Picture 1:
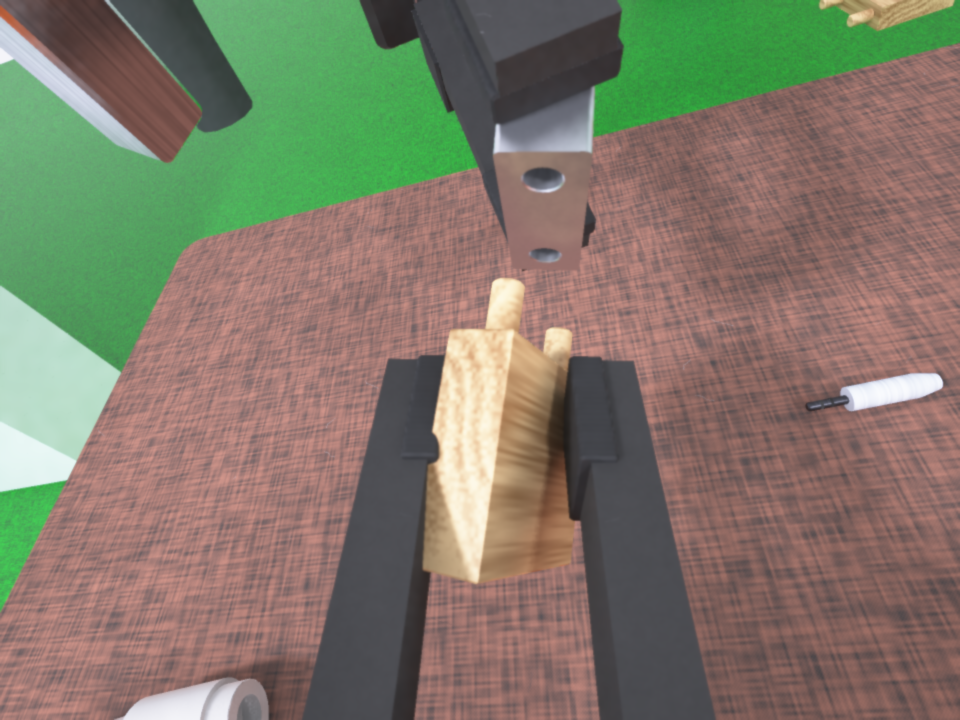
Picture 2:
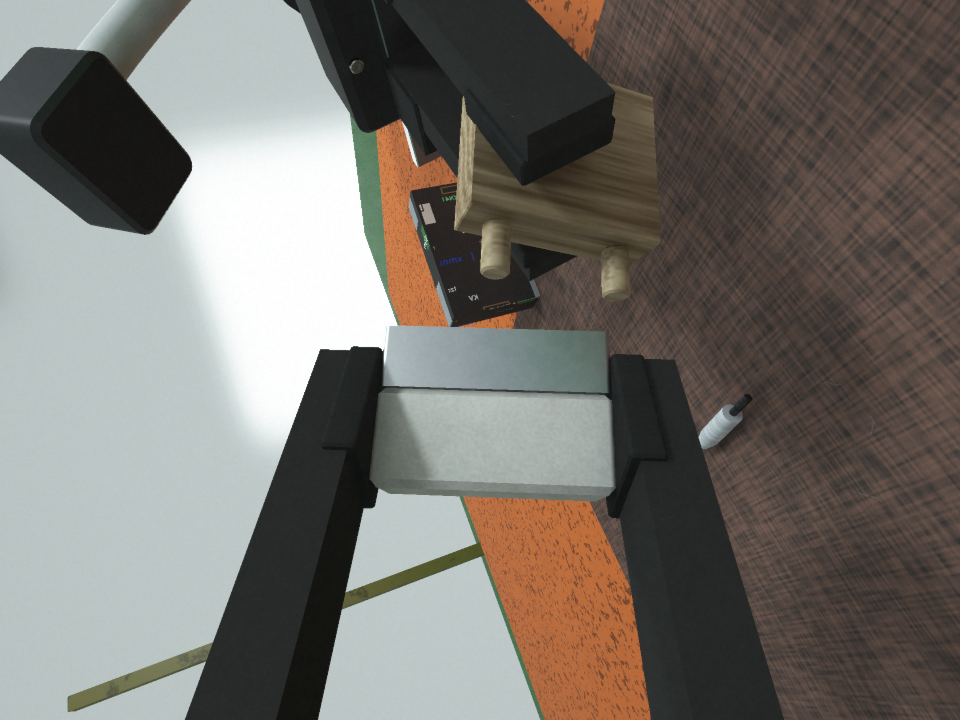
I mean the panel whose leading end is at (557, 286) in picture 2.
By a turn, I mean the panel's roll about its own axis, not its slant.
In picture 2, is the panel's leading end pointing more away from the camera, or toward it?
toward

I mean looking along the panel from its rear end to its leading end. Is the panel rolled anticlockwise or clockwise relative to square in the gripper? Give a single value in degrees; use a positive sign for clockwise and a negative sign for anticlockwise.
-25

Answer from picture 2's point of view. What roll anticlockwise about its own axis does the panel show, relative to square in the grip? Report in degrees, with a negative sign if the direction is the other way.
-25

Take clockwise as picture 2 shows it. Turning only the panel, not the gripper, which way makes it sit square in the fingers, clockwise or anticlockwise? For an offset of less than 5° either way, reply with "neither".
anticlockwise

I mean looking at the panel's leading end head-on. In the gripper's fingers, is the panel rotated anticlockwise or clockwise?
clockwise
